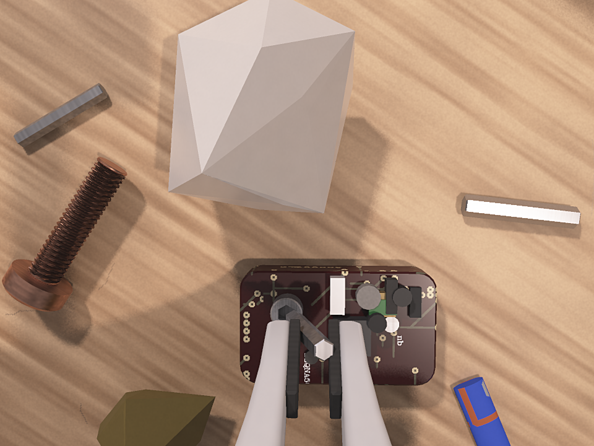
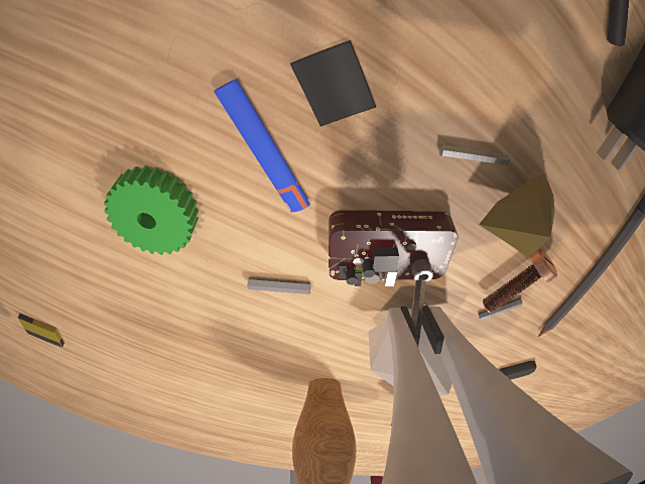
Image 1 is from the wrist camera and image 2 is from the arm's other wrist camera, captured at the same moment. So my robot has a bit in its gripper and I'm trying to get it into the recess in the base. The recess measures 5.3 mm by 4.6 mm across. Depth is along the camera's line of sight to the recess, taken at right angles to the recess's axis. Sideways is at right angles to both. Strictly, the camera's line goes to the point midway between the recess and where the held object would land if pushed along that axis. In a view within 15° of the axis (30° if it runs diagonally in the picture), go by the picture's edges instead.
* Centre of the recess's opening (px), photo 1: (286, 314)
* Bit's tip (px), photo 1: (293, 318)
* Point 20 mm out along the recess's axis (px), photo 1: (282, 332)
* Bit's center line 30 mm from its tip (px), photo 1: (323, 349)
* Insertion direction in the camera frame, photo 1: [0.03, -0.07, 1.00]
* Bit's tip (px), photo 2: (420, 282)
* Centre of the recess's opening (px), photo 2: (423, 277)
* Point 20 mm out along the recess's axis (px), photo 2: (431, 313)
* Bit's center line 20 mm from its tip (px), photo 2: (416, 319)
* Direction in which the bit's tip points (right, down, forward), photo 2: [0.26, -0.68, 0.68]
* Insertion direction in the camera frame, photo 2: [0.01, -0.71, 0.71]
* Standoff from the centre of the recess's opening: 3 mm
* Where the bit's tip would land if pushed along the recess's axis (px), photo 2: (419, 276)
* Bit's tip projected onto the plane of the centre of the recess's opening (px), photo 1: (294, 316)
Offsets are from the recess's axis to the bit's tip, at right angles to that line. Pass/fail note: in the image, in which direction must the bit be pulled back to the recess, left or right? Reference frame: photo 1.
Left
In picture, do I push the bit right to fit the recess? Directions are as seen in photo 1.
No
